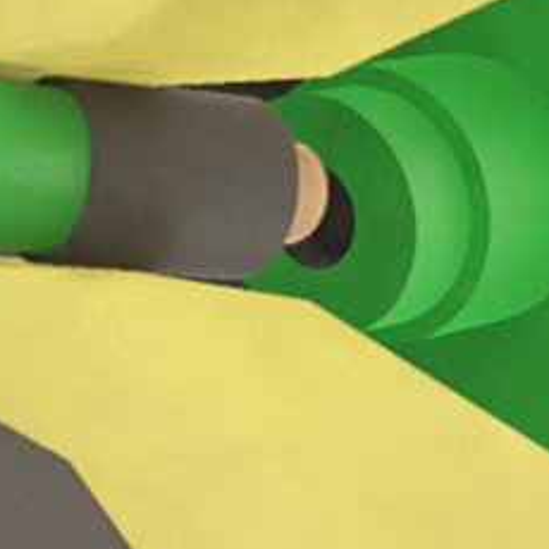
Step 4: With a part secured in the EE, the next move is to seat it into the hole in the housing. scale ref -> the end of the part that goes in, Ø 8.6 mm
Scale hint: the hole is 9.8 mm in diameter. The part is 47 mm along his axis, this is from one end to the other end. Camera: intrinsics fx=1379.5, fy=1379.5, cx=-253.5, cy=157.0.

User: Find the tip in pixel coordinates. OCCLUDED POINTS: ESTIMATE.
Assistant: (292, 193)
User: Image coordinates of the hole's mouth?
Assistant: (310, 215)
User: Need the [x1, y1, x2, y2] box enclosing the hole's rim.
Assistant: [269, 163, 353, 266]
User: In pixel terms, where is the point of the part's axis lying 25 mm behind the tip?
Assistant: (34, 169)
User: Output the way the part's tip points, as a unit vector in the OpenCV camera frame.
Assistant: [0.95, 0.09, 0.31]
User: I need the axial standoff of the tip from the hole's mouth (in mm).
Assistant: 10.3 mm
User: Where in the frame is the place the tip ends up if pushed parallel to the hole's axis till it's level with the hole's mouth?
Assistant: (377, 178)
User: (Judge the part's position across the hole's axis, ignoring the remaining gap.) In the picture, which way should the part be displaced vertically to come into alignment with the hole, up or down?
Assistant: Down
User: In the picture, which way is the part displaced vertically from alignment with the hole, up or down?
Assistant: Up
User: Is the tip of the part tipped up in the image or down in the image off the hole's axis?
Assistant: down
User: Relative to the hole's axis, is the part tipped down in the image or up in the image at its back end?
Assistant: up
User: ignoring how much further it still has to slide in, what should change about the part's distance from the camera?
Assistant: make it farther
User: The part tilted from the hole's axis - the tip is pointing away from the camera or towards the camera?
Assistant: towards
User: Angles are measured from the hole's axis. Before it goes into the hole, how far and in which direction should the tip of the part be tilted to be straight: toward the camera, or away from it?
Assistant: 5° away from the camera
